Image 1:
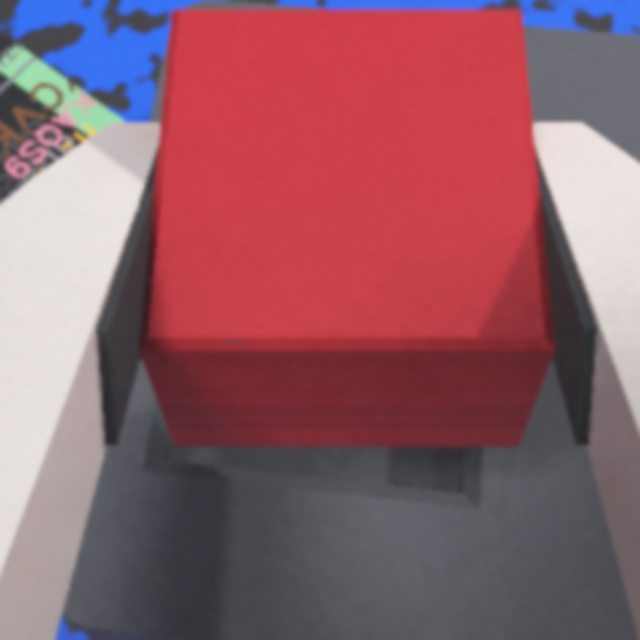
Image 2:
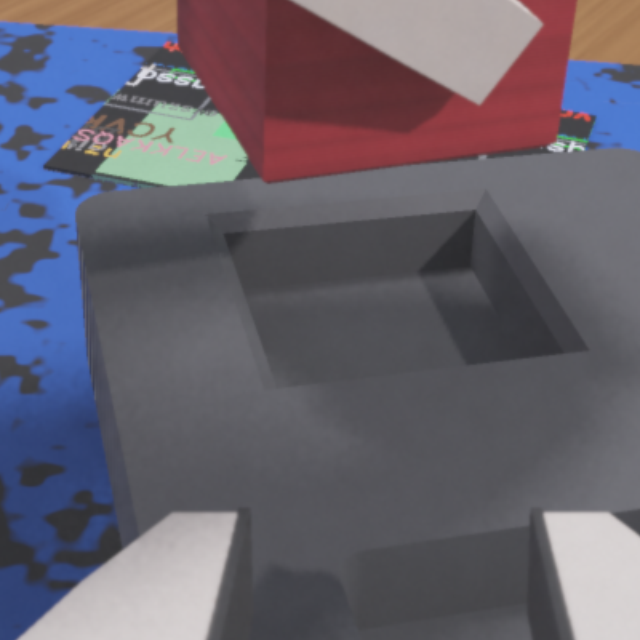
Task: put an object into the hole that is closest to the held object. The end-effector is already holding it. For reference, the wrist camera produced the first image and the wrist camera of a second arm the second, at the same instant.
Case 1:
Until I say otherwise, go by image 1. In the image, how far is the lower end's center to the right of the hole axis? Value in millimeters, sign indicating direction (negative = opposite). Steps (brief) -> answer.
Lower end at (346, 287), hole at (329, 325)
Gap along the axis ≈ 26.7 mm
Pushed straight in, it lands at (348, 372)
Its miss has a component of 17.2 px to the right
Scale that way ≈ 8.11 px/mm
Offset = 17.2 / 8.11 = 2.1 mm
=> +2.1
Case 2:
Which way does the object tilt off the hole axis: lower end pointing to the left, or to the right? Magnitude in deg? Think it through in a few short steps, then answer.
Lower end at (346, 287)
20 mm back along its center line: (346, 201)
If it were straight, that would be at (345, 203)
The difference has a component of 1.7 px to the right
At about 10.9 px/mm, that's 1.7 / 10.9 = 0.2 mm
Its upper end leans asin(0.2 / 20) = 1° that way, so its lower end points to the left
=> left, 1 deg
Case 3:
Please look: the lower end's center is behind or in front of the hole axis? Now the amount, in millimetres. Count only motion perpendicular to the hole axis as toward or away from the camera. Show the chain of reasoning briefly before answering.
Image 1: lower end at (346, 287), hole at (329, 325)
Image 2: lower end at (358, 99), hole at (387, 278)
Let g be the gap along the axis, d the offset away from image 1's camera, and s the offset to the right in image 1
s ≈ 2.1 mm
In image 1 it looks 3.8 mm out along the axis: 0.35 g + 0.94 d - 0.02 s = 3.8
In image 2 it looks 20.0 mm out along the axis: 0.84 g + 0.23 d - 0.49 s = 20.0
Solving: g = 26.6 mm, d = -5.8 mm
=> in front, 5.8 mm
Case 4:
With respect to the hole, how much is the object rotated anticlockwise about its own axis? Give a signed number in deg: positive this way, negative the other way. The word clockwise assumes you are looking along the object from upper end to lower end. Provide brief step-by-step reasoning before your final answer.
Across its lower end, its midline runs from (195, 287) to (497, 287)
Matched to the hole, that would run from (197, 272) to (497, 303)
So it's rolled about 6° anticlockwise
=> +6
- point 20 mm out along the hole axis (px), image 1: (325, 261)
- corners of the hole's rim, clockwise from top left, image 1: (212, 184), (478, 210), (463, 489), (161, 455)
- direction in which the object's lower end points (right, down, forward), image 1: [0.00, 0.58, 0.81]
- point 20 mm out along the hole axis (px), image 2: (395, 136)
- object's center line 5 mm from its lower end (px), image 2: (361, 58)
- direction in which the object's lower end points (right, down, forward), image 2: [-0.07, 0.80, 0.59]
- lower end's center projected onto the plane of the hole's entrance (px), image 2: (350, 296)
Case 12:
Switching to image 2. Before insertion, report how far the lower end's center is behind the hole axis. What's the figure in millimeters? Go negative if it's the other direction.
-4.4
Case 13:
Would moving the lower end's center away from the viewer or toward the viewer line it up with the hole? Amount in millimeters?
away, 4.4 mm
